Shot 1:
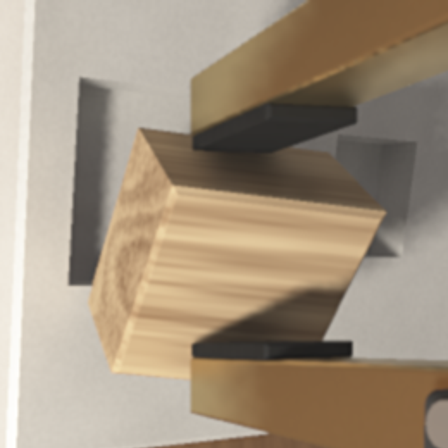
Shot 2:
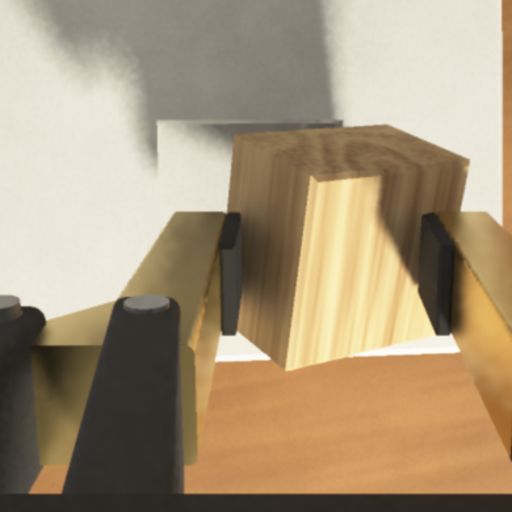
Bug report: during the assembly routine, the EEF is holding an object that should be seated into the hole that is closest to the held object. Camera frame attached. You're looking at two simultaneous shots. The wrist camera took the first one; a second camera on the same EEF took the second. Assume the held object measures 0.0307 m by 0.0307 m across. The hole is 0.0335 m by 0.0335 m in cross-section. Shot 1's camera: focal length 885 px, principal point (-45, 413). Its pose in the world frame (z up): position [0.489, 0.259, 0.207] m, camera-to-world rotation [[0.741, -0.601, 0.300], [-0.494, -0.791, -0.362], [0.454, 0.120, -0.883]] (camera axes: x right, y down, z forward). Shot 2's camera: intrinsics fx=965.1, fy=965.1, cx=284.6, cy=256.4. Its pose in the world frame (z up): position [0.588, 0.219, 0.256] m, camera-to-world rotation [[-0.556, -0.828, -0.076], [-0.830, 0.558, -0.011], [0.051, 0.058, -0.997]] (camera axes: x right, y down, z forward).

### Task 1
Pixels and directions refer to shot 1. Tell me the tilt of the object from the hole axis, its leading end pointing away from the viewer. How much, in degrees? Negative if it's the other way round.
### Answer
23

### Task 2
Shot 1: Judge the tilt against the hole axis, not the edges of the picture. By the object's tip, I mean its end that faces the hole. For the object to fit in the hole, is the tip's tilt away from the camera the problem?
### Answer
Yes

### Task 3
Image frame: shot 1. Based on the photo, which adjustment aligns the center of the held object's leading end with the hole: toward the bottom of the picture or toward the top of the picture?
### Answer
up

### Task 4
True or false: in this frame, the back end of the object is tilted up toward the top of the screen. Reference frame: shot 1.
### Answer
False

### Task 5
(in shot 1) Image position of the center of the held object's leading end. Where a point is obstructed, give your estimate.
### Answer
(200, 228)

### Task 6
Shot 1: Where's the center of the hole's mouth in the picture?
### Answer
(153, 187)

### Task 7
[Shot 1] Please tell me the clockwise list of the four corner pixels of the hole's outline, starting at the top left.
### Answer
(79, 76), (234, 94), (217, 284), (67, 286)

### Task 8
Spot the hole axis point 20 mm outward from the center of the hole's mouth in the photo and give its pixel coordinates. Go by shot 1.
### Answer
(237, 186)

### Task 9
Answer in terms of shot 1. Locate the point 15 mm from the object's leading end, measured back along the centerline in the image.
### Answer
(228, 275)

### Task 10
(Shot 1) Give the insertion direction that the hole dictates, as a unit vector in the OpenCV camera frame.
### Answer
[-0.45, -0.21, 0.87]

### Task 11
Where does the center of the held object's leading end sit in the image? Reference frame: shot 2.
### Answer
(300, 216)

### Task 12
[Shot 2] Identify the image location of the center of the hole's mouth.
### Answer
(252, 213)

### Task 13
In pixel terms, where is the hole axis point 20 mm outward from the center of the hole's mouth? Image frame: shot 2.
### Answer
(266, 214)

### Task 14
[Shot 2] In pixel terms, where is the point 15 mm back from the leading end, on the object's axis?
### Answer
(355, 248)

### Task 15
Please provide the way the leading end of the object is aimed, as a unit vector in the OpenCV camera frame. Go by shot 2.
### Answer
[-0.56, -0.37, 0.74]

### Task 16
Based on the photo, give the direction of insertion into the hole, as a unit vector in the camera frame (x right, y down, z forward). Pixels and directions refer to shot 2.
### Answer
[-0.14, -0.06, 0.99]

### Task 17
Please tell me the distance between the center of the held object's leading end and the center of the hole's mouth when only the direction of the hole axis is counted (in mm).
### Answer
13.2

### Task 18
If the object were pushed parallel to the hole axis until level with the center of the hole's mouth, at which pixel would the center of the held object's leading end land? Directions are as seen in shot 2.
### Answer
(289, 215)

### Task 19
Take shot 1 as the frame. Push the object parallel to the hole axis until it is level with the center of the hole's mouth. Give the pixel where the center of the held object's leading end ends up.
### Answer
(148, 226)
